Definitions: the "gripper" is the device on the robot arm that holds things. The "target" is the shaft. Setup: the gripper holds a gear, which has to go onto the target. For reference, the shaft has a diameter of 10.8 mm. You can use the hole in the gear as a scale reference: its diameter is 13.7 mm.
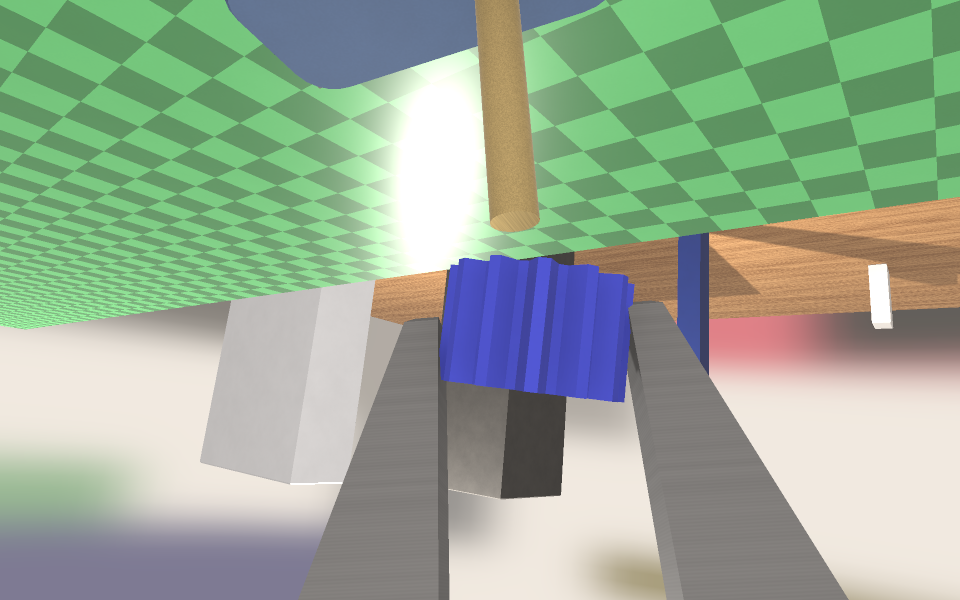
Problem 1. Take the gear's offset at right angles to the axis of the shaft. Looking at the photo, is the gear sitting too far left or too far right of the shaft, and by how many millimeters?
Too far right, 4.4 mm
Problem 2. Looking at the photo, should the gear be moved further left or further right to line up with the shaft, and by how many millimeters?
Further left, 4.4 mm
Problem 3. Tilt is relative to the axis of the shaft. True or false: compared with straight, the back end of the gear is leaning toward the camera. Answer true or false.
false
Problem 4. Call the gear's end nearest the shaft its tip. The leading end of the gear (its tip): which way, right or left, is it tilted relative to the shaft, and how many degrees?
Right, 11°
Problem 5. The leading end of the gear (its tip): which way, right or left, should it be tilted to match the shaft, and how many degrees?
Left, 11°
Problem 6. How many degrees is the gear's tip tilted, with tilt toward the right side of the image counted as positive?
11°
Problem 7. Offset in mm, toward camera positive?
2.0 mm
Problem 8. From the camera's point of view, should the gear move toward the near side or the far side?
Toward the far side.
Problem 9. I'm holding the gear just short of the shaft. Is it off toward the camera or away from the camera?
It's off toward the camera.
